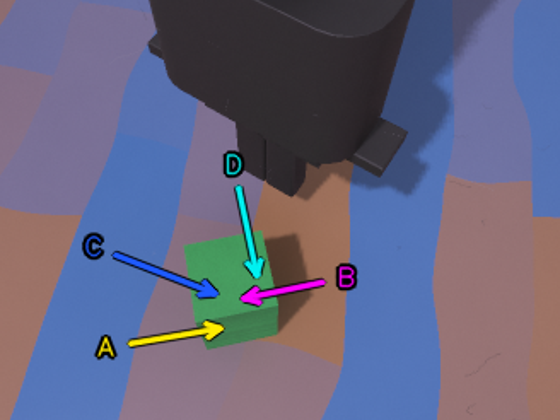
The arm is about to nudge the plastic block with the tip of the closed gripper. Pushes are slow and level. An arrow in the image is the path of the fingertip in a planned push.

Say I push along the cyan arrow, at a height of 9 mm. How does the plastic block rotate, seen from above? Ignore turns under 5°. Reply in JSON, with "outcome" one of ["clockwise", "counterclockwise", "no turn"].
{"outcome": "clockwise"}
